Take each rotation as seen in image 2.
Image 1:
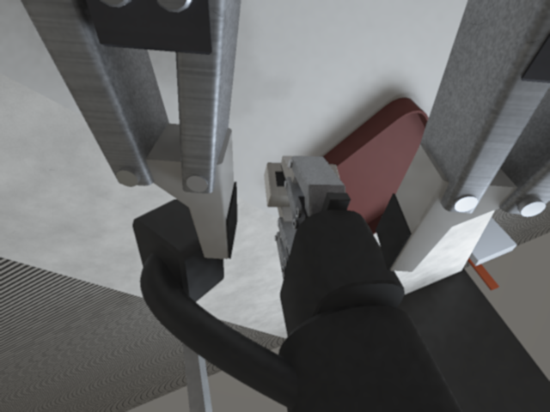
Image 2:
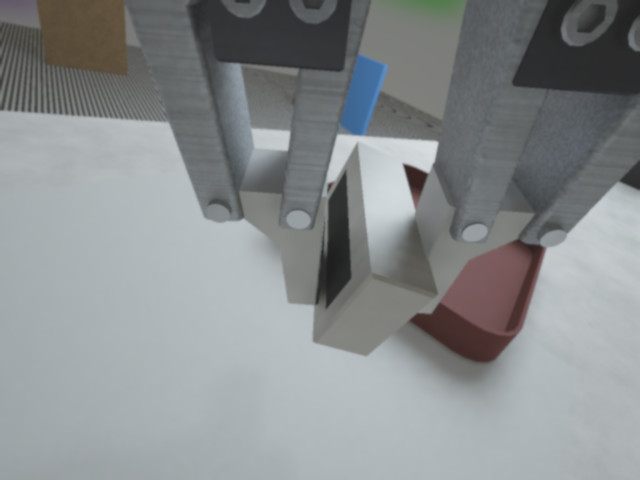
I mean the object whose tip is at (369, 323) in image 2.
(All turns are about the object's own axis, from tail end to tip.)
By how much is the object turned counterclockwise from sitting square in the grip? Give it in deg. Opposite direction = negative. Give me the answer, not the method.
-19.9
